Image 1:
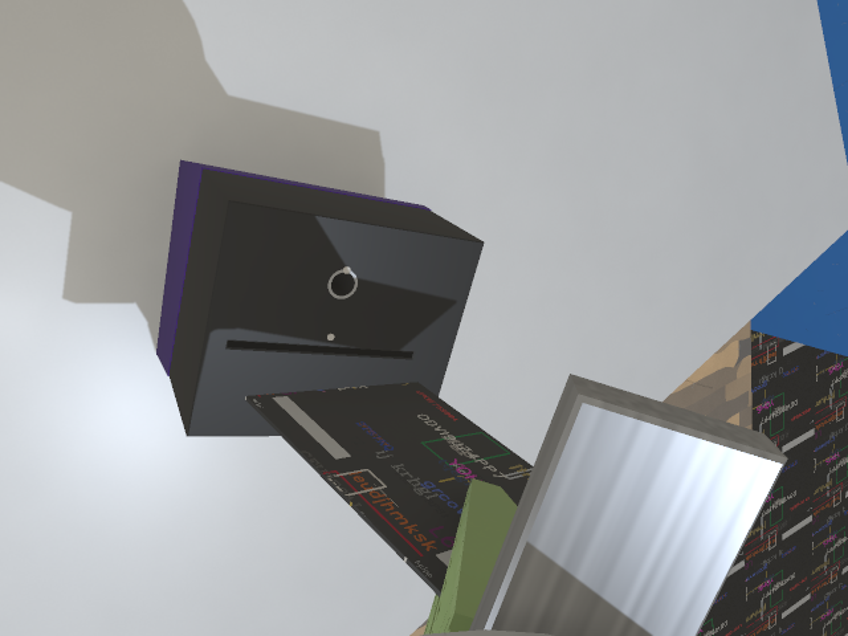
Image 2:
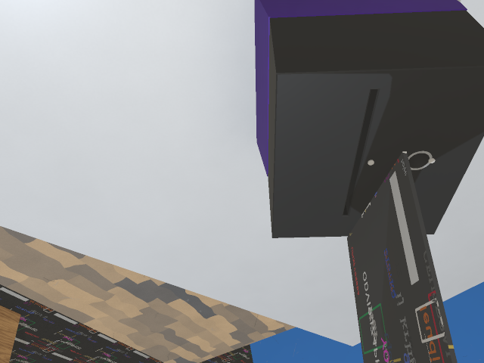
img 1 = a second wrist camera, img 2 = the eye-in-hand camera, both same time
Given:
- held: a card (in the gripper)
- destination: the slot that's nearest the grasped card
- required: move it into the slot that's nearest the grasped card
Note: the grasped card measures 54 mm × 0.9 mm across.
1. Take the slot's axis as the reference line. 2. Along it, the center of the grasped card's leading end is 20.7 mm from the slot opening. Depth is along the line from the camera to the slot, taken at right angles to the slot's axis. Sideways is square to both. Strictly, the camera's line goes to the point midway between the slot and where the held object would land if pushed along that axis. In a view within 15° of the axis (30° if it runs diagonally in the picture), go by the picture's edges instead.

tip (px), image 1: (340, 389)
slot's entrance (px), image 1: (327, 350)
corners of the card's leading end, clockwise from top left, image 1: (251, 395), (413, 381), (412, 384), (250, 398)
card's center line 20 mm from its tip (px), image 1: (389, 430)
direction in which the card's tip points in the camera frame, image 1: [-0.64, -0.41, 0.65]
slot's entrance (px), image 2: (357, 162)
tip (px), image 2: (370, 203)
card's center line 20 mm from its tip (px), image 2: (382, 272)
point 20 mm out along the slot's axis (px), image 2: (372, 208)
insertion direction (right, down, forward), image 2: [0.00, -0.71, 0.70]
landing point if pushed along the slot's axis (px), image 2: (355, 155)
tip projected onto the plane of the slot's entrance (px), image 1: (315, 354)

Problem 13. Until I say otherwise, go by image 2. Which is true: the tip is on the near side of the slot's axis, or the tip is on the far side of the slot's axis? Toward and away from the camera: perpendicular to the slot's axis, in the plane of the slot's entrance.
near side

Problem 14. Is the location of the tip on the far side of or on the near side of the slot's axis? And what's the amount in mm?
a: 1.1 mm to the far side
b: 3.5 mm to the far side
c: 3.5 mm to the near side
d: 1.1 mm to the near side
c

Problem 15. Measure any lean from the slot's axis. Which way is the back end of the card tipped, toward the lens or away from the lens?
Away from the lens

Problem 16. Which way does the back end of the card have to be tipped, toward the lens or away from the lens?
Toward the lens

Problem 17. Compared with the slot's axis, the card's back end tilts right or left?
left

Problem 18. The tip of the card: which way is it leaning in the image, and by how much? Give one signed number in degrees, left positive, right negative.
-6°

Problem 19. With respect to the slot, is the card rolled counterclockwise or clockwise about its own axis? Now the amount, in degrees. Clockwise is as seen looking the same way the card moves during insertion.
2° clockwise

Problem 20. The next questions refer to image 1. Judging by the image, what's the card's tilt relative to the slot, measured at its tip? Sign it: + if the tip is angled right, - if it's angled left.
-10°

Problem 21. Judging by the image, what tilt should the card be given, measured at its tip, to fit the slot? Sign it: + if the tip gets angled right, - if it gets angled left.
10°
